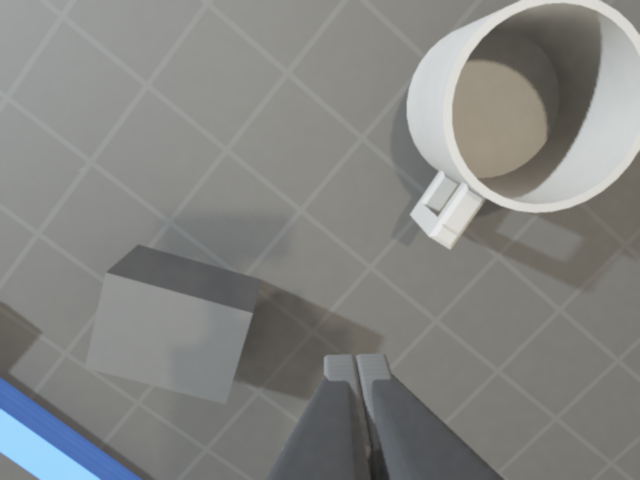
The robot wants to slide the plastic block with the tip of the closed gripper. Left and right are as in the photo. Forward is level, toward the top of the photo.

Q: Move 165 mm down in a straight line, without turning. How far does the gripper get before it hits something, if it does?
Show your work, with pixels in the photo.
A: Path of the gripper's tip: [355, 376] to [329, 224]
Height above the table: 179 mm to 14 mm
Nothing is in the way.
Answer: All the way
